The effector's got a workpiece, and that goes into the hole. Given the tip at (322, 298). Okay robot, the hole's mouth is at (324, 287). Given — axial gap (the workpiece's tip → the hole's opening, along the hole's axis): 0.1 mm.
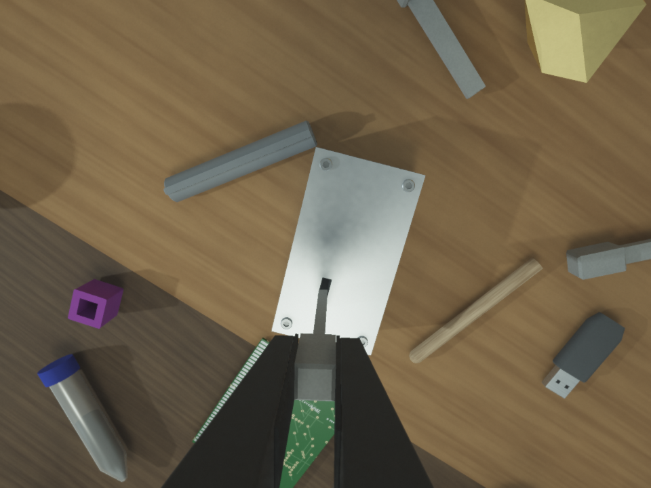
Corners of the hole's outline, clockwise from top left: (322, 277), (332, 279), (327, 298), (317, 295)
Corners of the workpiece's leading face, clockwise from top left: (318, 289), (327, 289), (326, 307), (318, 306)
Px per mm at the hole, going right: 2.4
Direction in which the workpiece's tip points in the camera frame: [0.03, -0.22, 0.97]
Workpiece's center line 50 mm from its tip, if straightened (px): (317, 355)
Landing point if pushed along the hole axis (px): (322, 298)

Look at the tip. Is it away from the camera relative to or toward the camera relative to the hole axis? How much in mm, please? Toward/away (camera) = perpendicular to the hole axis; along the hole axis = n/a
Away, 4.8 mm

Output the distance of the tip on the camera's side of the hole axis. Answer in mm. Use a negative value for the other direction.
-4.8

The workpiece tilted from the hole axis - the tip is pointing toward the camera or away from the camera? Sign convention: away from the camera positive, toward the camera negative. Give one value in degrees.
0

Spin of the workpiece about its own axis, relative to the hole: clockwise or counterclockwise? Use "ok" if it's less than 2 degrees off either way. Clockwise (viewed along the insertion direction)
Counterclockwise

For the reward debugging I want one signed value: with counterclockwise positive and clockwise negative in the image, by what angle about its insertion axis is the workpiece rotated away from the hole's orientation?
13°
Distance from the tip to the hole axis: 4.8 mm
